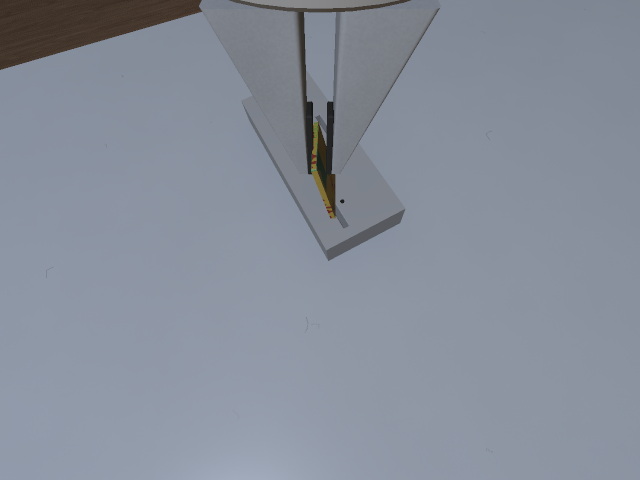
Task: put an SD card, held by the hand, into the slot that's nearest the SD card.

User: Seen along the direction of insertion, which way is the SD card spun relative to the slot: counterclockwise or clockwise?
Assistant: It's spun clockwise.
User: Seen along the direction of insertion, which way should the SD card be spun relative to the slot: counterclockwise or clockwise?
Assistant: It should be spun counterclockwise.
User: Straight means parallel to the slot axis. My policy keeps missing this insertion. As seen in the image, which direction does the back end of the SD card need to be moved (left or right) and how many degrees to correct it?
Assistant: Right, 9 degrees
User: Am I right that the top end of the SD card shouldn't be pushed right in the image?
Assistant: No
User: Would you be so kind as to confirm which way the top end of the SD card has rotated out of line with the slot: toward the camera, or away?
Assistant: Away
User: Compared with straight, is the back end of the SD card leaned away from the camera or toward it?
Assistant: Away from the camera
